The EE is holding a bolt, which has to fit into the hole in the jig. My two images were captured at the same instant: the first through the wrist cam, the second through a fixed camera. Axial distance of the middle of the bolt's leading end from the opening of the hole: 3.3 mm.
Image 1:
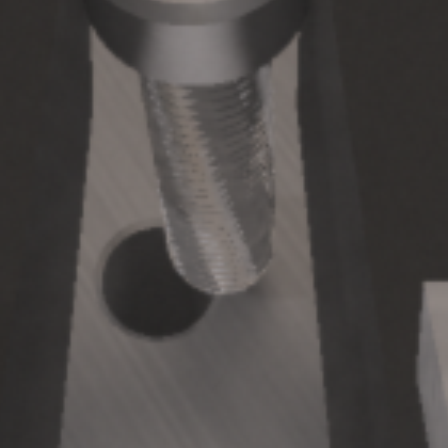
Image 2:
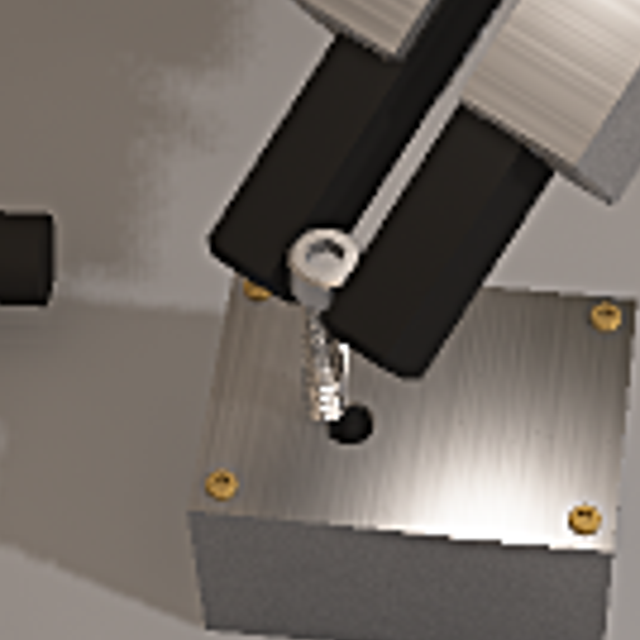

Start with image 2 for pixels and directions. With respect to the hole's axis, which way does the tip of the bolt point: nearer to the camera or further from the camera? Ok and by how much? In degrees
1 deg further
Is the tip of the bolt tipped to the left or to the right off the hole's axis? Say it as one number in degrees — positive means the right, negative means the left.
-2
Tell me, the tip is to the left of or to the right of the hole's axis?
Left
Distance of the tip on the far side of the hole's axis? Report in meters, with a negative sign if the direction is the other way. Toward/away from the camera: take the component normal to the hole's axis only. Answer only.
0.0022
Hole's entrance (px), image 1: [158, 278]
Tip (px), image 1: [221, 243]
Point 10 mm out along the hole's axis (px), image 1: [155, 225]
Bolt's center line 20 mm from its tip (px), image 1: [211, 126]
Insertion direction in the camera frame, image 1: [0.00, 0.57, 0.82]
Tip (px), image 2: [324, 404]
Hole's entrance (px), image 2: [349, 423]
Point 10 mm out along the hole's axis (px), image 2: [347, 391]
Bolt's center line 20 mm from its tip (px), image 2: [324, 342]
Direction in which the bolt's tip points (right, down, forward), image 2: [0.00, 0.52, 0.86]
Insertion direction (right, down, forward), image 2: [0.04, 0.53, 0.84]
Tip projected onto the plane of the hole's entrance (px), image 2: [325, 414]
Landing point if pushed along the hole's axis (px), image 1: [221, 260]
